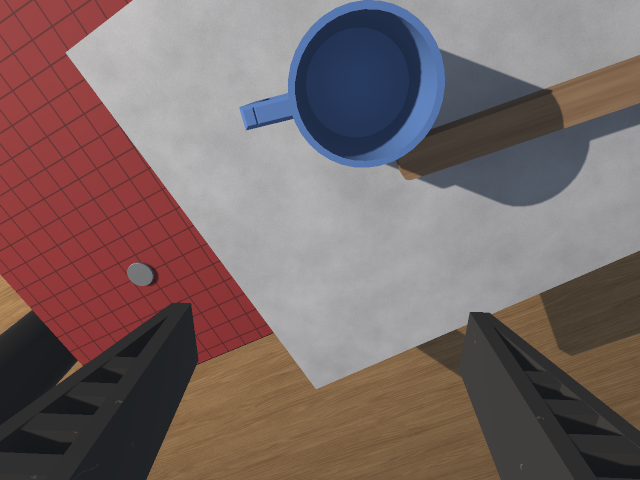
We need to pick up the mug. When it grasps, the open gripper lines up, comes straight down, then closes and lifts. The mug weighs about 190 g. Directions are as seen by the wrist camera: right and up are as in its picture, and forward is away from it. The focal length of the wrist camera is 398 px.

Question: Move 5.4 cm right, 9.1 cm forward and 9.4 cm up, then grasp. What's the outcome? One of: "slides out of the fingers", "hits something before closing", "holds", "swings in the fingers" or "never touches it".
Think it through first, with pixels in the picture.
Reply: Open fingertips: [363, 97] and [506, 99]
Their height above the table: 7.6 cm
Way in: clear.
The fingers overlap it by 0.5 cm from their tips.
Width at the pads: 0.5 cm
Once gripped, the pads press on it about 5° from head-on.
Weight: about 190 g
Center of mass: [349, 89], 4.1 cm horizontally from the middle of where it's gripped
The pads can hold that.
Answer: holds
